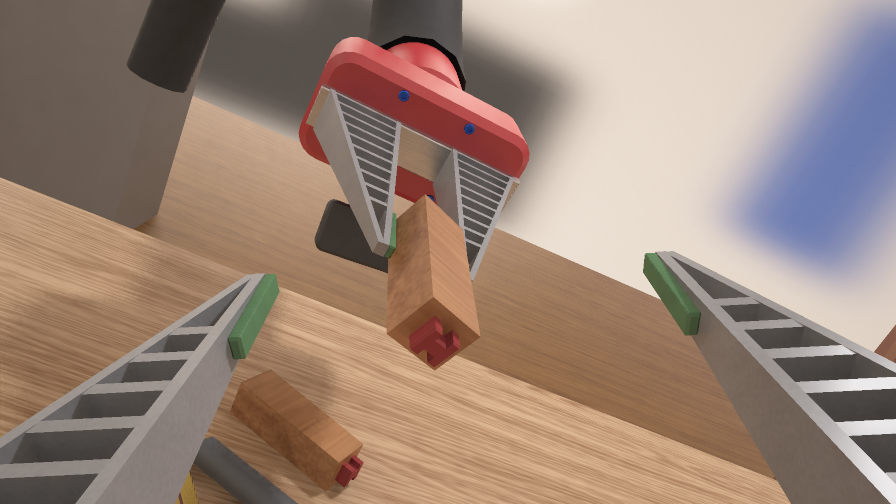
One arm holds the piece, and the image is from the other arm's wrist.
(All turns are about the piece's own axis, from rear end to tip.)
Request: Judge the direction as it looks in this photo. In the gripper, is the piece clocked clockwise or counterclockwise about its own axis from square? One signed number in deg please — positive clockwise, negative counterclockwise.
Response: 20
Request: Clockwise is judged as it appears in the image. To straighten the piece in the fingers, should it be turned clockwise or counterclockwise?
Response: counterclockwise
